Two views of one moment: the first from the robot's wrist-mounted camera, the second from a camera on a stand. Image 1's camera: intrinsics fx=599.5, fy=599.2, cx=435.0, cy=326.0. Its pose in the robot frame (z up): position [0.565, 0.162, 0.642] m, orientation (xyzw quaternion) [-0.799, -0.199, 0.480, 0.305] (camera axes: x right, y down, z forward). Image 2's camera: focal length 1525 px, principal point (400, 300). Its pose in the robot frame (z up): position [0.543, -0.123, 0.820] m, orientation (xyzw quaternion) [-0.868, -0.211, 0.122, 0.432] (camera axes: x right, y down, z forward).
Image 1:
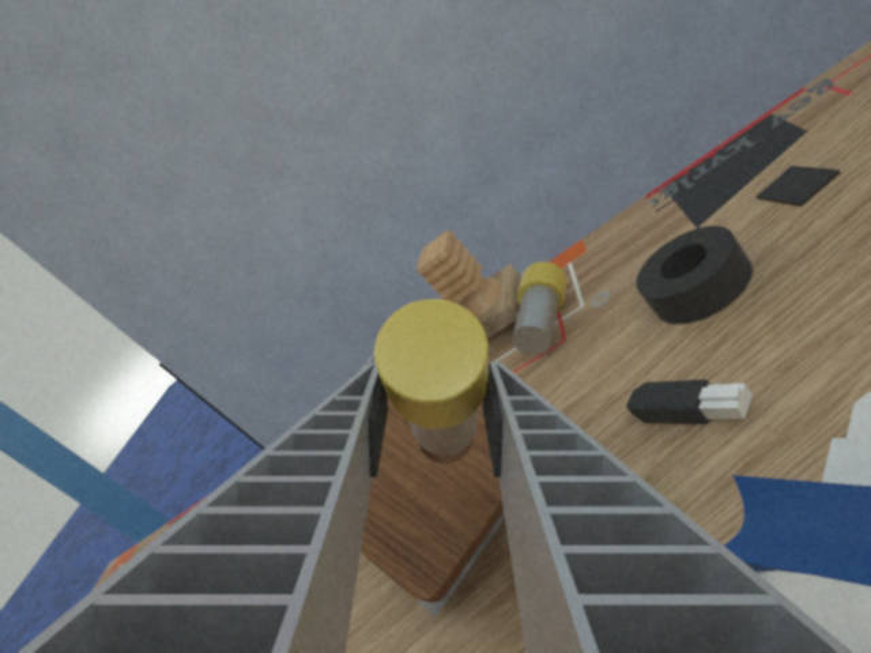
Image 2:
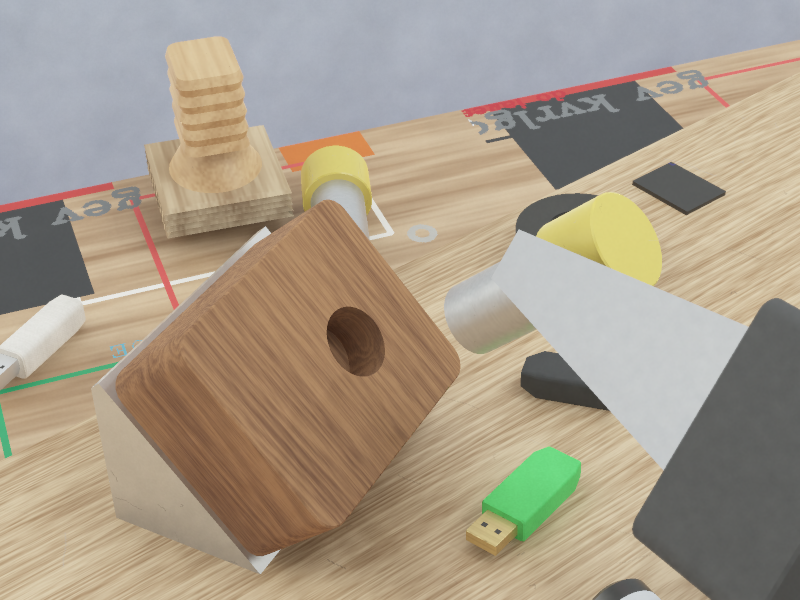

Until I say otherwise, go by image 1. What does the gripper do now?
Shift the held shaft 3.3 mm to the left and 10.0 mm toward the top of the picture. Then slide it straight in.
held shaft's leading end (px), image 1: (444, 423)
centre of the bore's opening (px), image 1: (445, 435)
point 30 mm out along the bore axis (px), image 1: (439, 414)
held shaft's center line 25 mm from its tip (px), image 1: (440, 398)
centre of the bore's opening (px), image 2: (356, 341)
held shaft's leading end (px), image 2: (471, 318)
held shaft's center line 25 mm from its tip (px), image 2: (531, 288)
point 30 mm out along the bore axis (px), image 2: (416, 310)
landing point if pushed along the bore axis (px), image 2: (364, 372)
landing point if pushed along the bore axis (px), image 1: (453, 458)
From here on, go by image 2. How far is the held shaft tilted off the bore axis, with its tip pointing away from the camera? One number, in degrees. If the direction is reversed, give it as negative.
-1
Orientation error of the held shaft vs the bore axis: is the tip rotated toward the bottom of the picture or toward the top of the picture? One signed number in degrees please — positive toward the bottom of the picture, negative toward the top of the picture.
0
